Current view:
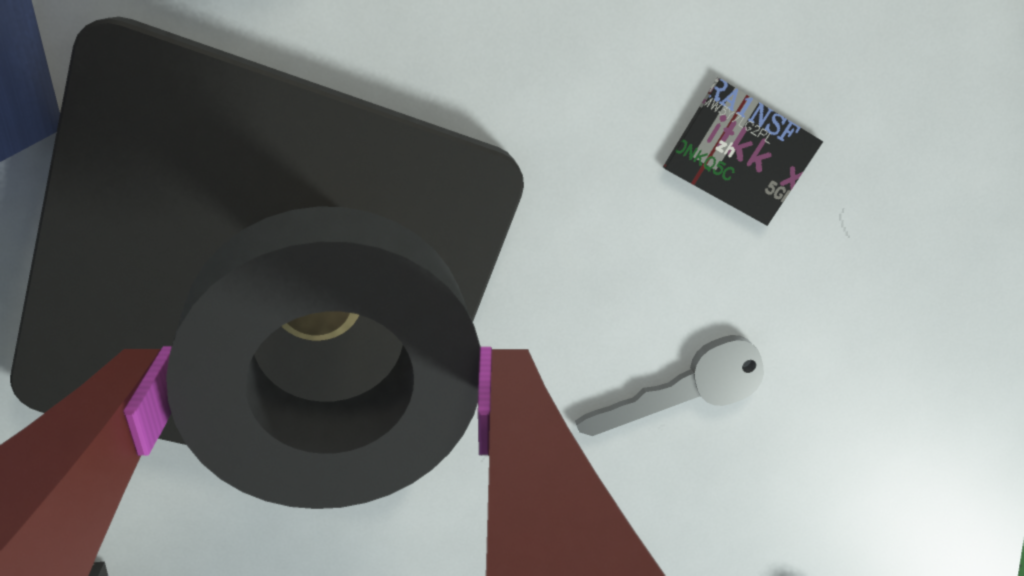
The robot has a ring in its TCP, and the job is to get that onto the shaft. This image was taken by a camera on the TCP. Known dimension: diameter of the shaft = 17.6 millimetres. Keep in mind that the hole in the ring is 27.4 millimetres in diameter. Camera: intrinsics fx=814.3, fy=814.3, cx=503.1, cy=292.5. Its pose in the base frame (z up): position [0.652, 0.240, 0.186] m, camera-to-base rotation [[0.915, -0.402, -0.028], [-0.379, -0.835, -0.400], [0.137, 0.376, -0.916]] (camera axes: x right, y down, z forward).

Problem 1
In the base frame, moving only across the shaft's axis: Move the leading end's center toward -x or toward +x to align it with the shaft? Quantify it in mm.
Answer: -x, 1 mm
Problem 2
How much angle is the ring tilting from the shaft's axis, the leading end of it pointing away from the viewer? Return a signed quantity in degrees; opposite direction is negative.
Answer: -2
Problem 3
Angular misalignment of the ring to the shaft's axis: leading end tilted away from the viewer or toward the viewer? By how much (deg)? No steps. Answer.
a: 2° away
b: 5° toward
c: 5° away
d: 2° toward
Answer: d
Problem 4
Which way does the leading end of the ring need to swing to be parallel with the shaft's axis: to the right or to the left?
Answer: right
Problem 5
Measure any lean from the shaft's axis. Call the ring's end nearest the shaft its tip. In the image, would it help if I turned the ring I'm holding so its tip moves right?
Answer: Yes
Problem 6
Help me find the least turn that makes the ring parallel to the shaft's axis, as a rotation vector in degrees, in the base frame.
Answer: [-5, -3, 0]
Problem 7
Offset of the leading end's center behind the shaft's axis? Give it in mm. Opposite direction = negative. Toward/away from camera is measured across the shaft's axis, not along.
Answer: +4
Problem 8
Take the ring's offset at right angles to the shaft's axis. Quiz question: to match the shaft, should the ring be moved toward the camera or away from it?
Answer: Toward it
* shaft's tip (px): (315, 302)
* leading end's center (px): (329, 338)
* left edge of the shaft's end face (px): (278, 297)
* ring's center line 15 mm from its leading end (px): (331, 380)
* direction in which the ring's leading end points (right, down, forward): [-0.21, -0.42, 0.88]
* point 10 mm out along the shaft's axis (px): (310, 324)
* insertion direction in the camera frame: [-0.14, -0.38, 0.92]
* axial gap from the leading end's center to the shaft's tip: 6 mm
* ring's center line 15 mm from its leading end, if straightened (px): (323, 376)
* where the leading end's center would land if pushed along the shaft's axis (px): (331, 324)
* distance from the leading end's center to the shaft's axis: 5 mm
